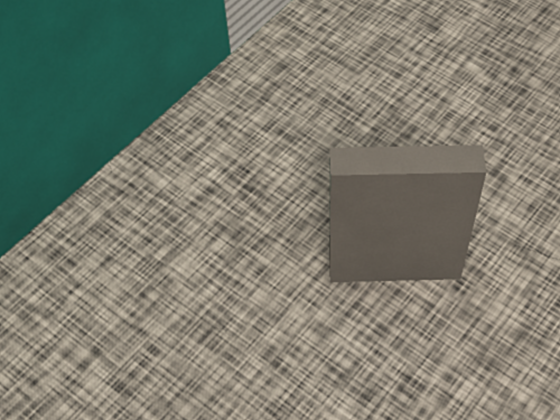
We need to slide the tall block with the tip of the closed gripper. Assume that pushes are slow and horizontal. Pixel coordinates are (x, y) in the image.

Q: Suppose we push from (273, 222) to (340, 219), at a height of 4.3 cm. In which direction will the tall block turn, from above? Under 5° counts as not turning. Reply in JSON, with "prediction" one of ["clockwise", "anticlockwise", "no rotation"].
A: {"prediction": "no rotation"}
